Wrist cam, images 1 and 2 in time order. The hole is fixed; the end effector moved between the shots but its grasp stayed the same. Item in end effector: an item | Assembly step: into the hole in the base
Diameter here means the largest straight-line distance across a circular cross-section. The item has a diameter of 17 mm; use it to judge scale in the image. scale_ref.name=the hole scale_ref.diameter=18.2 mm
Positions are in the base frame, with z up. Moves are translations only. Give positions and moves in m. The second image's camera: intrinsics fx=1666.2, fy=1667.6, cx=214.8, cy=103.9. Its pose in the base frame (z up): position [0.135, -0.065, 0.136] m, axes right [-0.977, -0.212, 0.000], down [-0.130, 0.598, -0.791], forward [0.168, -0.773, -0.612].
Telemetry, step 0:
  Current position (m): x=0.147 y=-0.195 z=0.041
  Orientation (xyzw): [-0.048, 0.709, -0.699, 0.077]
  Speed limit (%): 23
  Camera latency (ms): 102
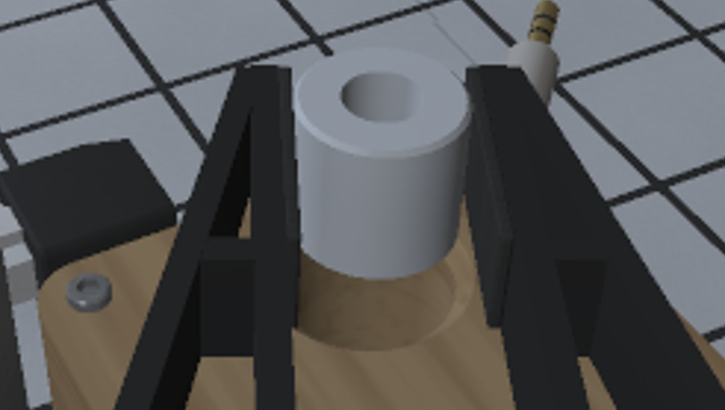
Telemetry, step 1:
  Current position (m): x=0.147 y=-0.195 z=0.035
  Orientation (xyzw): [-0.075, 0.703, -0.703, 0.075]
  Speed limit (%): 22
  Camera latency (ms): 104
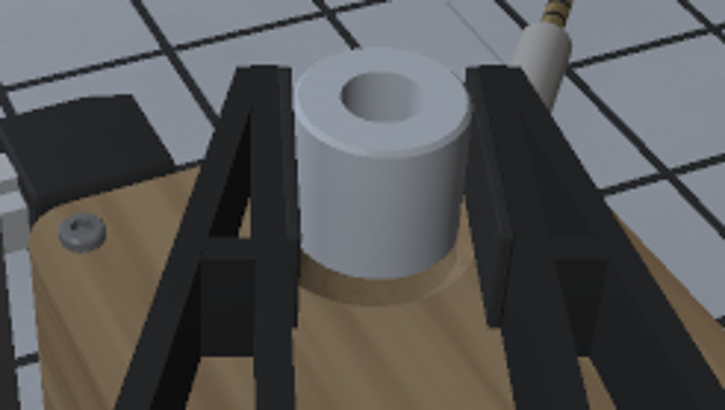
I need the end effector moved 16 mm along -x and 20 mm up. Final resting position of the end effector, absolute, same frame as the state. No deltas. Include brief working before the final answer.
Now at x=0.147 y=-0.195 z=0.035
Move by x=-0.016 y=0.000 z=0.020
x: 0.147 - 0.016 = 0.131
y: -0.195 + 0.000 = -0.195
z: 0.035 + 0.020 = 0.055
Answer: x=0.131 y=-0.195 z=0.055
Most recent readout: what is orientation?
[-0.075, 0.703, -0.703, 0.075]
